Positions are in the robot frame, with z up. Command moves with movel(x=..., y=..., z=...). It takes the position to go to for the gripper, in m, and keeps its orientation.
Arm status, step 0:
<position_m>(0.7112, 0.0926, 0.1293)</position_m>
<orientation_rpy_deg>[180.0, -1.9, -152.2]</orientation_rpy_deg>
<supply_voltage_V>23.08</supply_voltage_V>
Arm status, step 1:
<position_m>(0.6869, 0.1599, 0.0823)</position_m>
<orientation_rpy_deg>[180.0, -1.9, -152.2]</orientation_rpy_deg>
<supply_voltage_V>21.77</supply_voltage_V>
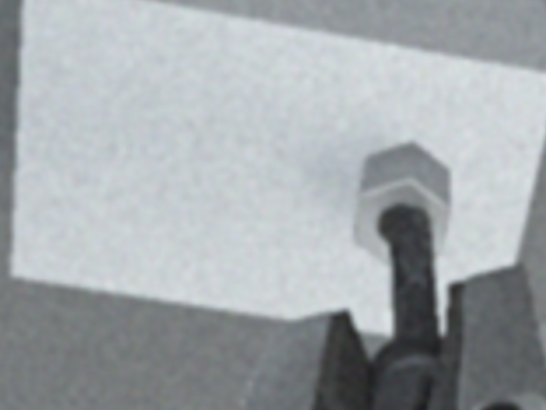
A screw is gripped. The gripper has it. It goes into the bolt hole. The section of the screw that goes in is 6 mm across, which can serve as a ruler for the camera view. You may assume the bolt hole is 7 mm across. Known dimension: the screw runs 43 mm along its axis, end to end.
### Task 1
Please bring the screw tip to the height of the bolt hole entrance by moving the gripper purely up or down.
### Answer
movel(x=0.6869, y=0.1599, z=0.0820)

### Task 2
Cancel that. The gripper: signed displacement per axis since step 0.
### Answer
(-0.0243, 0.0673, -0.0470)
